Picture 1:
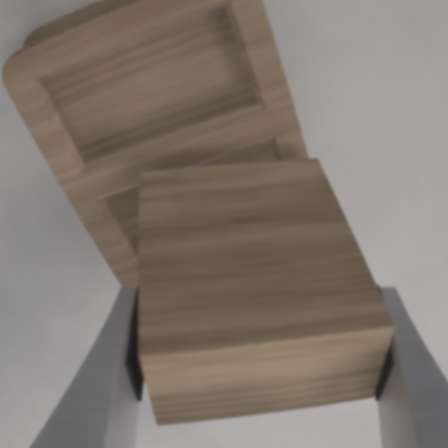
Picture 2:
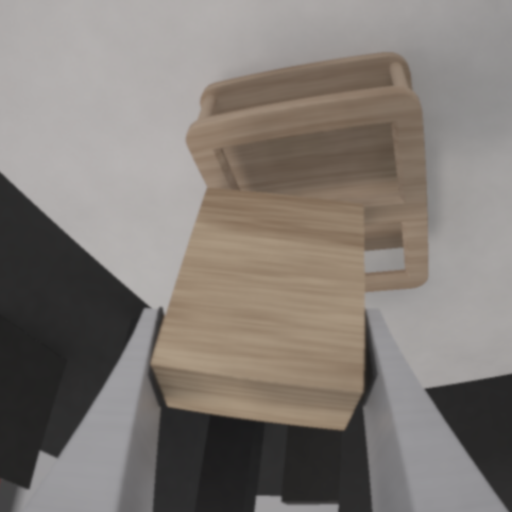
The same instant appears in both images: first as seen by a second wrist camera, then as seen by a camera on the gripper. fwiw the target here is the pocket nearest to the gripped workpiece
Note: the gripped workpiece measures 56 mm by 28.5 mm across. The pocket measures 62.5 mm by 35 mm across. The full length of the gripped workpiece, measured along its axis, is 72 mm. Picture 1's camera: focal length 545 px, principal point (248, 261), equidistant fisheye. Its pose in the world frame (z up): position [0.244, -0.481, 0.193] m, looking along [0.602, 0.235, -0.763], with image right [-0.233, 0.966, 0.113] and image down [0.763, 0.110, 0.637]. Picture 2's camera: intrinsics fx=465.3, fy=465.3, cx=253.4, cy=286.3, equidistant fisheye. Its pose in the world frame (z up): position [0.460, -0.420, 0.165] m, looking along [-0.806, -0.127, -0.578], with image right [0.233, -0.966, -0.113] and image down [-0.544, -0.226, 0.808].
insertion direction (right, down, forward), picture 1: [-0.11, -0.64, 0.76]
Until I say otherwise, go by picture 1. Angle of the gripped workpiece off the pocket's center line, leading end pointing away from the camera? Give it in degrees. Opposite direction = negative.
-2
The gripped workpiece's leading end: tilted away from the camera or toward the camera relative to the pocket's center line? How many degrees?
toward, 2°
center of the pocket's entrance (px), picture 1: (201, 211)
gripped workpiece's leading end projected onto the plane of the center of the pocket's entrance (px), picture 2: (285, 197)
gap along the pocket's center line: 14.0 mm
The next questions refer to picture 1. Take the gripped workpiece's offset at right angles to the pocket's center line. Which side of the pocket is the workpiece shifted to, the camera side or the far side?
The camera side, 12.3 mm.
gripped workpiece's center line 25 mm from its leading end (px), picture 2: (275, 274)
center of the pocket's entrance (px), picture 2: (313, 175)
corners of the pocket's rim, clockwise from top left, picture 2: (219, 152), (391, 126), (399, 199), (247, 217)
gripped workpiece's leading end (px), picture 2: (282, 223)
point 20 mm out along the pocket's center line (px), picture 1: (203, 245)
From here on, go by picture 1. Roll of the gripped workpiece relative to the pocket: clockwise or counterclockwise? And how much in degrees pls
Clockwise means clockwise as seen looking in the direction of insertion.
clockwise, 17°
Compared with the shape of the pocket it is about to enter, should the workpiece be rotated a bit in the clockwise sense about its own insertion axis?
No
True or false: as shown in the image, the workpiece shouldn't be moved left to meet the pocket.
False
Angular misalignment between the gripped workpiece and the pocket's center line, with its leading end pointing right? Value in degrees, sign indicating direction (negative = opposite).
-2
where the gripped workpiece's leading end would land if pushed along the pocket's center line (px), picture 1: (227, 179)
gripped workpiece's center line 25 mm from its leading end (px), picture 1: (241, 250)
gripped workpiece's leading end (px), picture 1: (231, 201)
